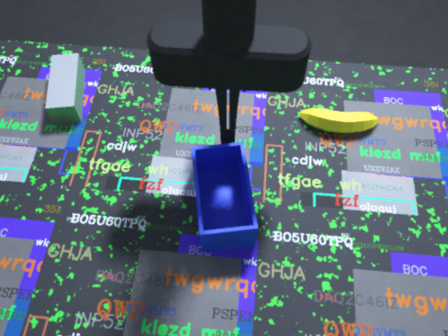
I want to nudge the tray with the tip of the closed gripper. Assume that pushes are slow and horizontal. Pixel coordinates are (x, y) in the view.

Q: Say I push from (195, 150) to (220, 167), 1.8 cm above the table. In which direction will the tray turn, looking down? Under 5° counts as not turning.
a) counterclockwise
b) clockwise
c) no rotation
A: b
